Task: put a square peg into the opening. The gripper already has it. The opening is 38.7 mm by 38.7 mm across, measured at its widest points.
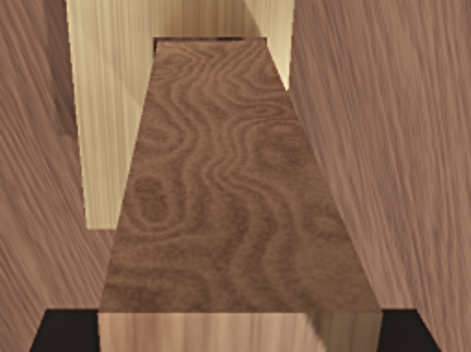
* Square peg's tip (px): (210, 91)
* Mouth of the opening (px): (209, 89)
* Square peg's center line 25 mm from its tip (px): (213, 122)
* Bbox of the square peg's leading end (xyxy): [157, 41, 265, 137]
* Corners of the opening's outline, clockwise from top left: (152, 36), (267, 36), (261, 138), (155, 138)
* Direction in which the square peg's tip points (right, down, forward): [0.00, -0.36, 0.93]
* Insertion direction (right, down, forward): [0.00, -0.37, 0.93]
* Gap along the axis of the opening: 2 mm
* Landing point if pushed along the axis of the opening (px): (210, 88)
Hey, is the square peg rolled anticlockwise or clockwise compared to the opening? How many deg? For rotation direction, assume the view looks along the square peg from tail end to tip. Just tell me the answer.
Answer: 0°
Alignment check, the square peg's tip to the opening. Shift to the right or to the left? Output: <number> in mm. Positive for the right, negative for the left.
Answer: 0
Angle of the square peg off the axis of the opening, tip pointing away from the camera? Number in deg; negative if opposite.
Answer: 0
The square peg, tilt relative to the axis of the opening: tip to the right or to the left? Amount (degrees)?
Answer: 0°
